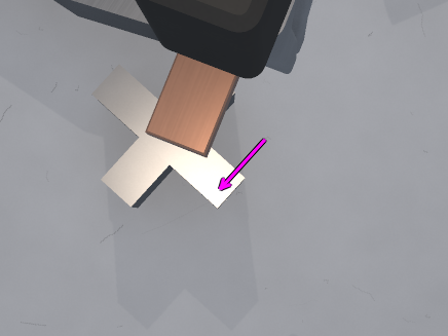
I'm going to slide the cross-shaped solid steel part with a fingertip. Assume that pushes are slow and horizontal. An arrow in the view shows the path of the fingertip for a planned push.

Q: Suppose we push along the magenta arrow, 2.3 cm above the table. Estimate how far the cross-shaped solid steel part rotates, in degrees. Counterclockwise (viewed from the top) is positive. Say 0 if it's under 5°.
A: -26
